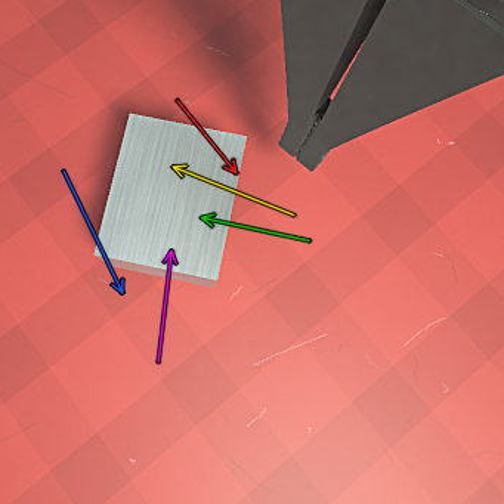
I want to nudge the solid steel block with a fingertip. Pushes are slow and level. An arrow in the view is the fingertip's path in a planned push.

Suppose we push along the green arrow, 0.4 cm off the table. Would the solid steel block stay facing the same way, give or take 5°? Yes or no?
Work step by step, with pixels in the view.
The push goes from (309, 240) to (201, 217).
In the view, it goes mostly left.
The center of mass is at (174, 205). Projected to the push's height, it's at (175, 212).
The push's line passes through the center of mass.
Pushing left, through the center of mass, slides it with almost no turn.
Answer: Yes
